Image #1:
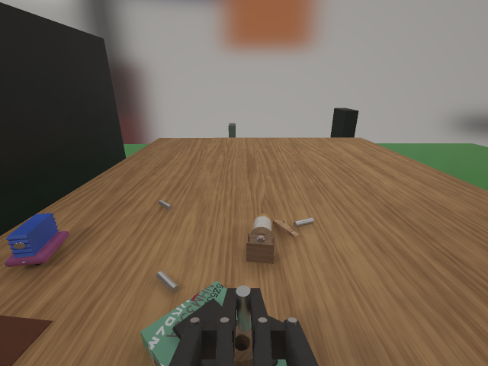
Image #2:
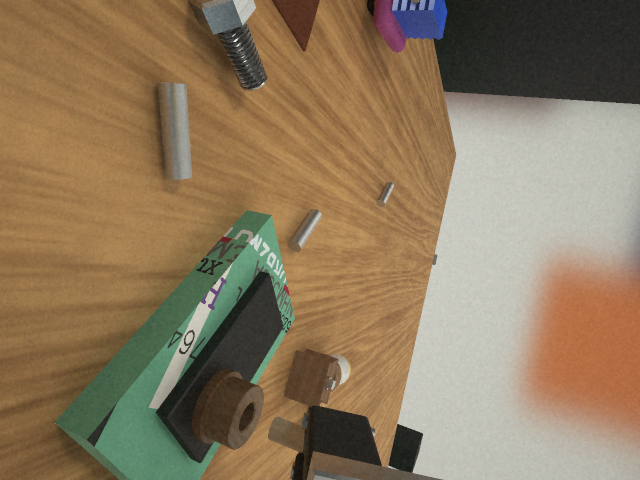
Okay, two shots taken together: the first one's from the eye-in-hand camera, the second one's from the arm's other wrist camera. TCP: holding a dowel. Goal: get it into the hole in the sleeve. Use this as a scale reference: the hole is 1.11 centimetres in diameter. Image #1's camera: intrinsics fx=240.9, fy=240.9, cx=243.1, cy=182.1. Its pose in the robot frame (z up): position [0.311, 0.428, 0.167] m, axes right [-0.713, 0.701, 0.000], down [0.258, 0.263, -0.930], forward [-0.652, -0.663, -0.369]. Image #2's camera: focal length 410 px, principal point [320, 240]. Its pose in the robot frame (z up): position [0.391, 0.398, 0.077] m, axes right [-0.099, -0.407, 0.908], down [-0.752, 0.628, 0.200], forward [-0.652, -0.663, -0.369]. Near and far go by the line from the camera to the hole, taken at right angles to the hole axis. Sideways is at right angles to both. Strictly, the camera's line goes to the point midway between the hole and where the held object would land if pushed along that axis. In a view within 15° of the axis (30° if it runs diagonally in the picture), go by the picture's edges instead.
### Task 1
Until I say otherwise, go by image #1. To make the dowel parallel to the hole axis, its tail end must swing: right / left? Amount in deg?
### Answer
right, 1°
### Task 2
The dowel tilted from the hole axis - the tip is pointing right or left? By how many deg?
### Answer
right, 1°
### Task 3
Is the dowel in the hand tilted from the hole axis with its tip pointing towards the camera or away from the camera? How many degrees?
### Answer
0°
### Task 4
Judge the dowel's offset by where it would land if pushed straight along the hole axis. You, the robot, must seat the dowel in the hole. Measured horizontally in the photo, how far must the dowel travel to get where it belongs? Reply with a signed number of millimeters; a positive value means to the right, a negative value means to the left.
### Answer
-1.8 mm
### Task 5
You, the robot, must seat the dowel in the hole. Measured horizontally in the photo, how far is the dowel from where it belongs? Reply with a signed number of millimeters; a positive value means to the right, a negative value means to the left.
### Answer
+1.8 mm
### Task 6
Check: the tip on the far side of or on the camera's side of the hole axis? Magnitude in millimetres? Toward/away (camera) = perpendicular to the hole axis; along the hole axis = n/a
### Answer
far side, 3.7 mm
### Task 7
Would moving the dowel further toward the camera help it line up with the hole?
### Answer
Yes
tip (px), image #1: [244, 326]
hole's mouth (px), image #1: [241, 341]
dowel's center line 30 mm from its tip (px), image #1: [243, 292]
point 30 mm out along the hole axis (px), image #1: [241, 309]
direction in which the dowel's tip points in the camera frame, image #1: [0.03, 0.93, 0.37]
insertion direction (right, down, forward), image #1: [0.00, 0.93, 0.37]
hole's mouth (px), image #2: [247, 417]
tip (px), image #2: [273, 428]
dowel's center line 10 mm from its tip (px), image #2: [295, 436]
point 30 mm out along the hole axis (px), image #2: [314, 445]
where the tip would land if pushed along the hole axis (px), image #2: [251, 418]
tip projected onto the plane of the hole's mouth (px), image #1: [244, 336]
